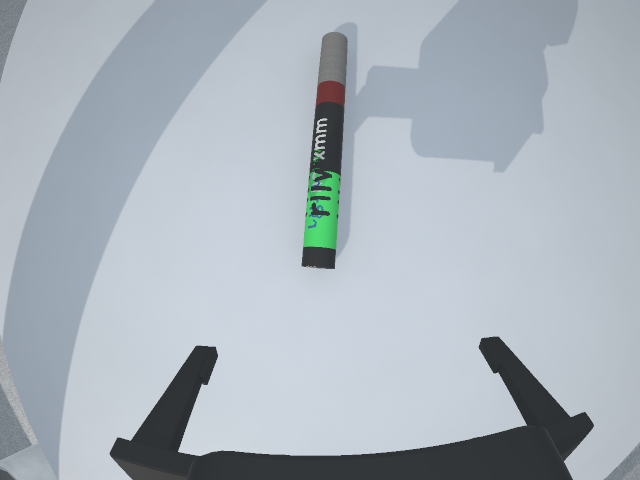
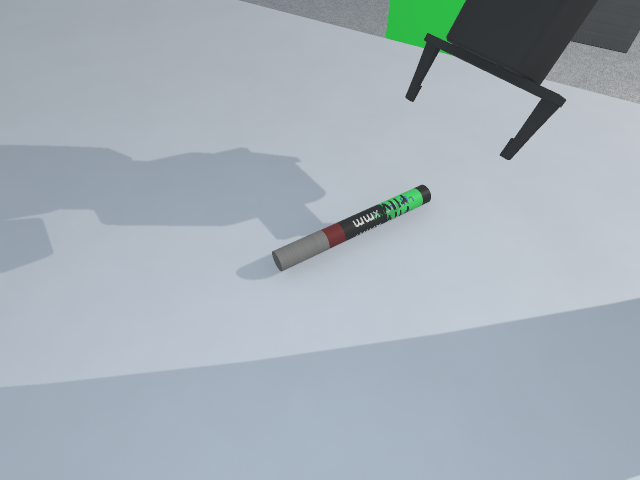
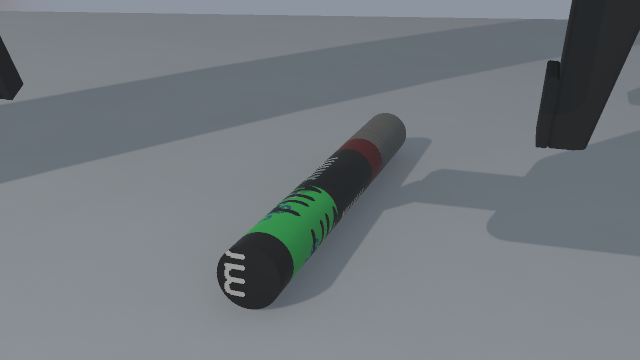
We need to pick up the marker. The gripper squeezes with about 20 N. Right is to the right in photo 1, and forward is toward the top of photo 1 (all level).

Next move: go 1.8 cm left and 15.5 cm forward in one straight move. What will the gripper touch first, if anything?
Nothing
